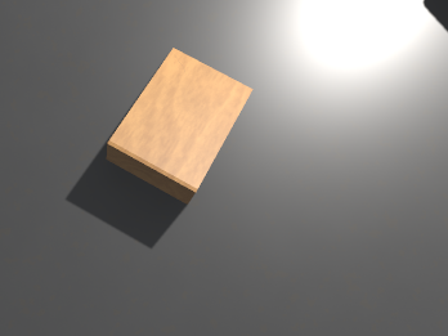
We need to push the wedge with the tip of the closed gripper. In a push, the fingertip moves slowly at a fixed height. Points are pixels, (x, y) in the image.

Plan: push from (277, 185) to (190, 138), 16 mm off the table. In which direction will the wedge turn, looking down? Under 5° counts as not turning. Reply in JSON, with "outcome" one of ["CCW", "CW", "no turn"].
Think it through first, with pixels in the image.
In the image, it goes mostly left.
The center of mass is at (173, 134). Projected to the push's height, it's at (174, 130).
The push's line passes through the center of mass.
Pushing left, through the center of mass, slides it with almost no turn.
Answer: {"outcome": "no turn"}
